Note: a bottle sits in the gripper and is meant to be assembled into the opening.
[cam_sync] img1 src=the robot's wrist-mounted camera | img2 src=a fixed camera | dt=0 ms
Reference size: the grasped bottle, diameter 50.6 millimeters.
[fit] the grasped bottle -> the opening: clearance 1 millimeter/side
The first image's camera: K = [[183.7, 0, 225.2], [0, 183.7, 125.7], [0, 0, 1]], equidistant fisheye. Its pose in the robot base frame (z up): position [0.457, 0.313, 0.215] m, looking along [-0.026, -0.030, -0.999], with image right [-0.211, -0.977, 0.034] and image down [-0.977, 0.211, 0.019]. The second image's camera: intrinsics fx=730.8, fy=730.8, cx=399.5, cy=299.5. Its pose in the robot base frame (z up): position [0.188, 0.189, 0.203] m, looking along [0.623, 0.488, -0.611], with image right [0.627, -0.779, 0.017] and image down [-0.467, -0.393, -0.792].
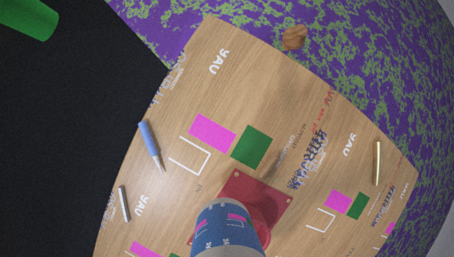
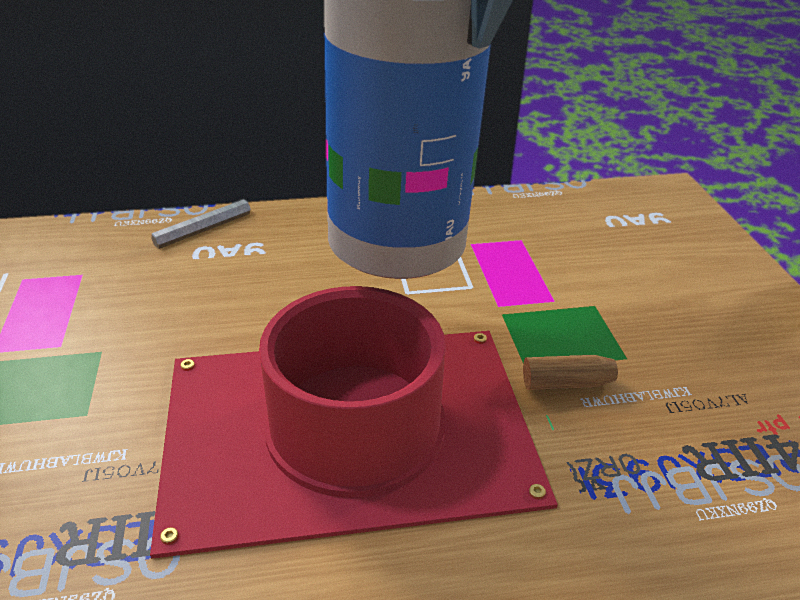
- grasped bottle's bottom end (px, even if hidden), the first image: (223, 220)
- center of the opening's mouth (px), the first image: (244, 241)
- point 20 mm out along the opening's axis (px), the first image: (246, 252)
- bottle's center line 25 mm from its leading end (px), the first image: (224, 233)
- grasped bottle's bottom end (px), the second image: (396, 241)
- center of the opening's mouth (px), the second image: (352, 340)
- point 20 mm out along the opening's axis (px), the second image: (351, 292)
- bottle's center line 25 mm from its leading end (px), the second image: (400, 181)
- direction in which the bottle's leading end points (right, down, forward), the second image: [-0.05, 0.79, 0.61]
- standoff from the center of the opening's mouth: 1.26 cm
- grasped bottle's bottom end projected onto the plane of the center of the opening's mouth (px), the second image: (396, 269)
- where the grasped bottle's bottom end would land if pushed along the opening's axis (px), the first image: (223, 214)
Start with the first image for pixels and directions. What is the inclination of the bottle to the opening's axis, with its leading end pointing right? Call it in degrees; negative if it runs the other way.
-1
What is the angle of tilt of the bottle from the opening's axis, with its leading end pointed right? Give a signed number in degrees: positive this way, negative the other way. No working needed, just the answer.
-1
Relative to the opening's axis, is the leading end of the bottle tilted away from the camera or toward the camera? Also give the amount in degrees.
1° away
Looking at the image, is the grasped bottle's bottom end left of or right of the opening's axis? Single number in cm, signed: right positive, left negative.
-1.80
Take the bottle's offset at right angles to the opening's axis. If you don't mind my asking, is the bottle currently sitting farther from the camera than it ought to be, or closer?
closer
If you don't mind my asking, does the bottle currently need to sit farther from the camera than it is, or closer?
farther
